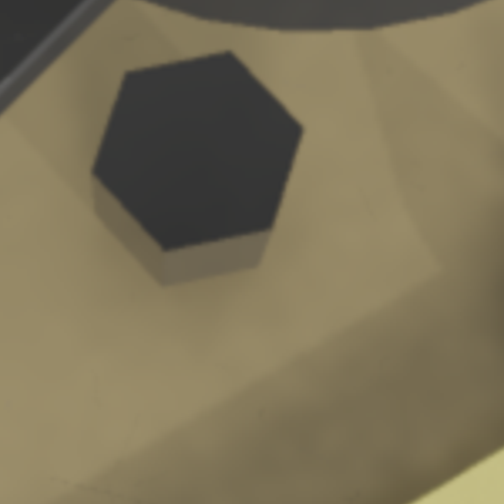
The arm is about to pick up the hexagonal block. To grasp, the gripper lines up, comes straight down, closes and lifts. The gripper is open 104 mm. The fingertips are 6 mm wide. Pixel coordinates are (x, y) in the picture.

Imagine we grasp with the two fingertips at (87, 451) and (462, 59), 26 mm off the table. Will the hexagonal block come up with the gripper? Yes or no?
No
